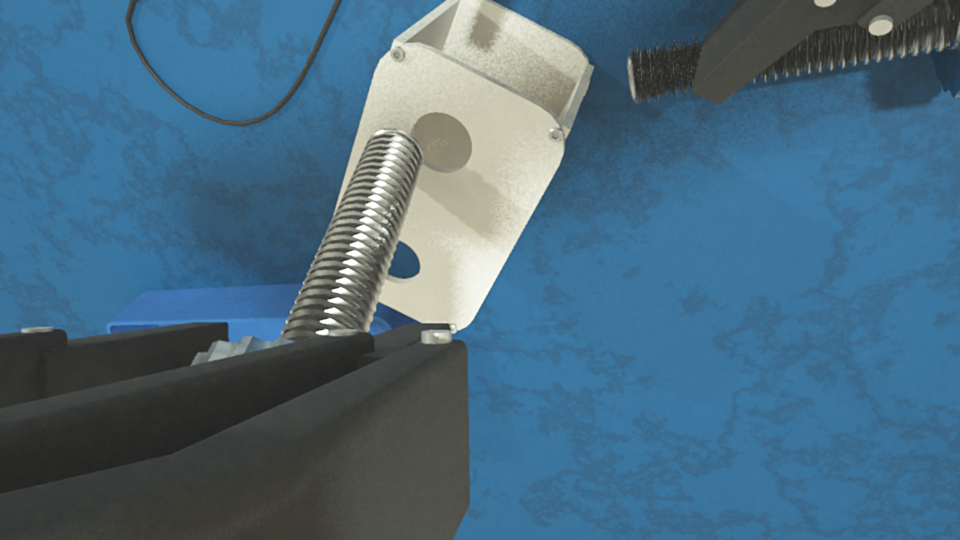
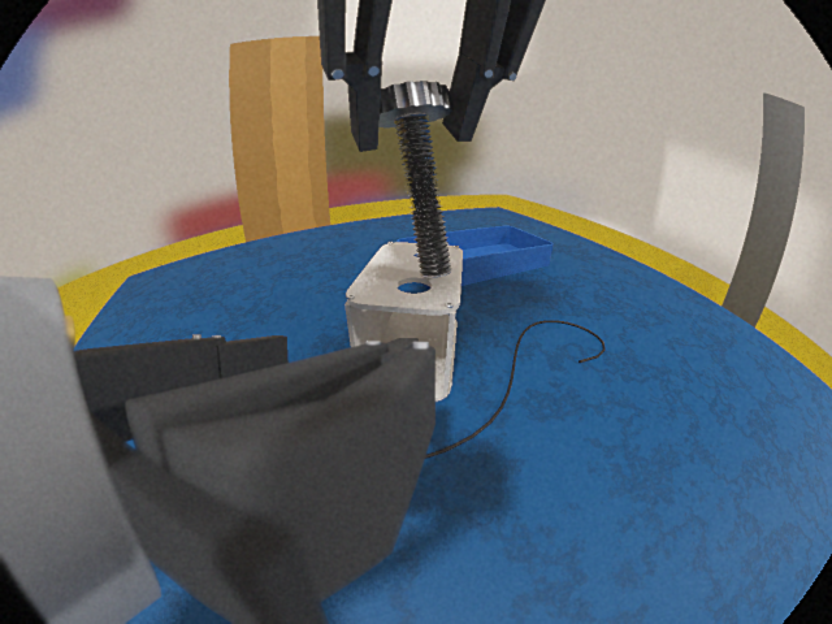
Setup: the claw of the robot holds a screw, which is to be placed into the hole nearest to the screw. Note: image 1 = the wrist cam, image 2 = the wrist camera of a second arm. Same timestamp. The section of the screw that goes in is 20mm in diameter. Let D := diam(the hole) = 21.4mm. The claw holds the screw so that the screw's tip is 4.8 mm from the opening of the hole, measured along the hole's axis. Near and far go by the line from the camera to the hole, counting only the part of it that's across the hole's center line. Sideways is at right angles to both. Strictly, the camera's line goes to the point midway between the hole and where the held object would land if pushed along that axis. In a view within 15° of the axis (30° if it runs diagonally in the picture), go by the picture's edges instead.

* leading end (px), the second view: (436, 273)

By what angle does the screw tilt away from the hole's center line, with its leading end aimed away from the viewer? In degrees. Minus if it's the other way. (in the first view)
-4

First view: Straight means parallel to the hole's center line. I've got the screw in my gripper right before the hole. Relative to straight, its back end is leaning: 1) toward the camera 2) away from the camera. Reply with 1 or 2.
2
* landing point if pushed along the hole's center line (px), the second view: (435, 281)
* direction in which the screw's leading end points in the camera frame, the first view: [0.13, -0.72, 0.68]
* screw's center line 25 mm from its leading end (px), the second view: (430, 233)

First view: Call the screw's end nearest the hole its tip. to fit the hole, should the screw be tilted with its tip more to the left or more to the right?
right
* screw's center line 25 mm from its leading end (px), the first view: (376, 201)
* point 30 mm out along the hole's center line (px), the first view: (408, 185)

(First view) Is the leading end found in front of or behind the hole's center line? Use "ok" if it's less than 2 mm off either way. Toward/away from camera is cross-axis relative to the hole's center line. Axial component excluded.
behind

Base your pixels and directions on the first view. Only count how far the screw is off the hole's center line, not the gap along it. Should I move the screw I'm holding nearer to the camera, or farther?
I should move it nearer.
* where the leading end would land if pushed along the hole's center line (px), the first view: (400, 146)
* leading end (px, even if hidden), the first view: (395, 152)
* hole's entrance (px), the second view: (414, 285)
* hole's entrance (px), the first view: (440, 143)

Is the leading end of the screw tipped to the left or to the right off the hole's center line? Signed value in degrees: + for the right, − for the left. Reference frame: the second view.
+10

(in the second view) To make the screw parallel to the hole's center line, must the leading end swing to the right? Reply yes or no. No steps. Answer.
no

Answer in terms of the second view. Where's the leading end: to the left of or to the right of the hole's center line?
right

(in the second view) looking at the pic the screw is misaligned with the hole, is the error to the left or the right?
to the right
